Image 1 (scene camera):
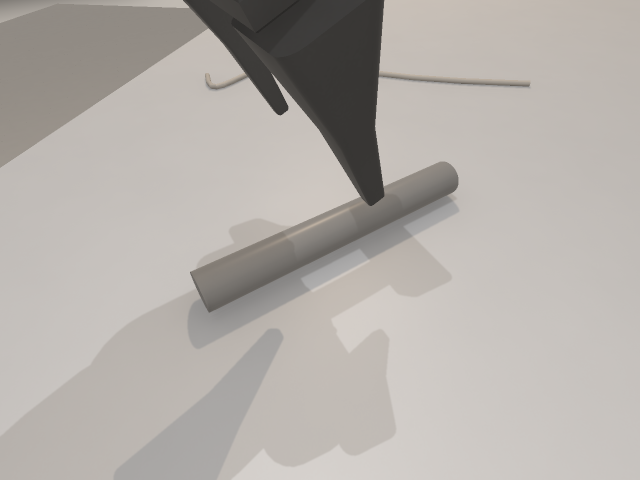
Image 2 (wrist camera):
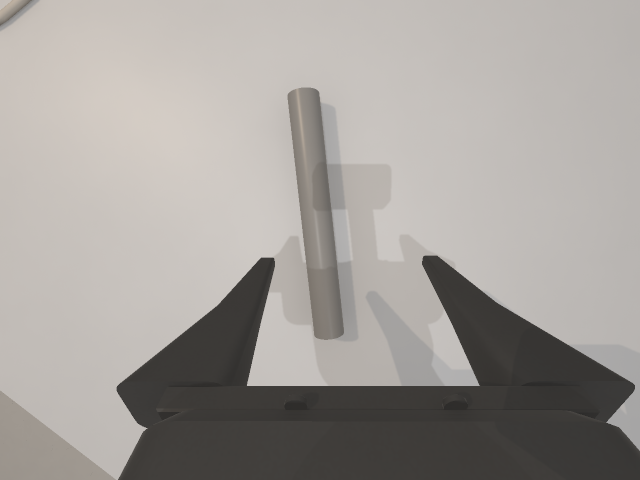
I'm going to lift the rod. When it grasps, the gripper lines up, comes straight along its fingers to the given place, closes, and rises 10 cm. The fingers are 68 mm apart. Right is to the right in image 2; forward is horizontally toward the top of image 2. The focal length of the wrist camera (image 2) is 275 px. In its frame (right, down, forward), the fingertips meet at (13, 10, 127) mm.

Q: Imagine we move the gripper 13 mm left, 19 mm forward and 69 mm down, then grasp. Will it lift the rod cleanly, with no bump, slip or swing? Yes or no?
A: Yes

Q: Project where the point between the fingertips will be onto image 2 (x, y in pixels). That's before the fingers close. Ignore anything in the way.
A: (321, 218)

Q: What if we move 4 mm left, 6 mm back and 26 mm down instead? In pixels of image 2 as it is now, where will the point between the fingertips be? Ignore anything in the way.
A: (336, 264)

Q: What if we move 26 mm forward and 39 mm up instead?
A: (358, 196)
